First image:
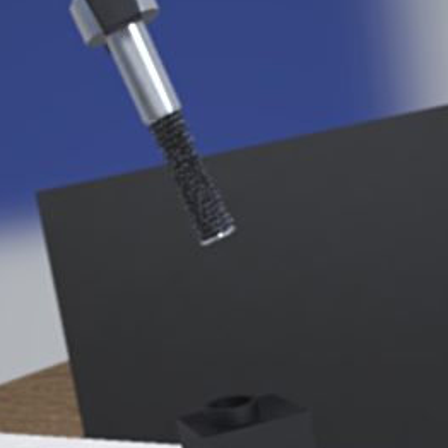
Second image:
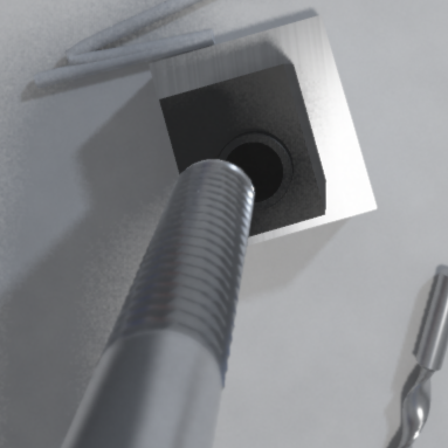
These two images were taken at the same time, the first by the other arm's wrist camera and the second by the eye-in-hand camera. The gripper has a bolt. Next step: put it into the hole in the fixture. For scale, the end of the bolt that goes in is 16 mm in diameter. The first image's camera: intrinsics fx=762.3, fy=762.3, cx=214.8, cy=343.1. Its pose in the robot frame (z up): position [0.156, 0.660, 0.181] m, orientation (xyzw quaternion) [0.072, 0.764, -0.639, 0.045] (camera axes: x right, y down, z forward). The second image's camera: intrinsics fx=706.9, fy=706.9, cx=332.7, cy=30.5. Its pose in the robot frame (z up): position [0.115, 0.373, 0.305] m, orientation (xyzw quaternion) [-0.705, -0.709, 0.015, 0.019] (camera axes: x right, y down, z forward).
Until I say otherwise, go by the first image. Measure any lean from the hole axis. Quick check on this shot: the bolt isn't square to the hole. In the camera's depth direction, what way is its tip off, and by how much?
Away from the camera, 2°
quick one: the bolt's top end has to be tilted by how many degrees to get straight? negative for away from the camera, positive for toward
-2°
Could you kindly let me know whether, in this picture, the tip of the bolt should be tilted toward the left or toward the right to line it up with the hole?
The tip should be tilted toward the left.
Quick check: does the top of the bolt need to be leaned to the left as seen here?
No.
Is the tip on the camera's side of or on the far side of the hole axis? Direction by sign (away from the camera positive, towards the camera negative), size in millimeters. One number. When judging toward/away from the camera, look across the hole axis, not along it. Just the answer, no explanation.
0
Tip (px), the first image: (218, 236)
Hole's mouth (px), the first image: (230, 402)
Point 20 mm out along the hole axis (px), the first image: (223, 355)
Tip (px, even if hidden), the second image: (214, 195)
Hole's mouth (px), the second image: (253, 172)
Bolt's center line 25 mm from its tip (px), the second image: (193, 267)
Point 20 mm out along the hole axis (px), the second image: (245, 183)
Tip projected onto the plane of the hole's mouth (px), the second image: (252, 152)
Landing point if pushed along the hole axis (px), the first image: (244, 399)
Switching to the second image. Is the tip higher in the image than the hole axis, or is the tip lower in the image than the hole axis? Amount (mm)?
6 mm higher
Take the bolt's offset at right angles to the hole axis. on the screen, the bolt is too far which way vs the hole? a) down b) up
b
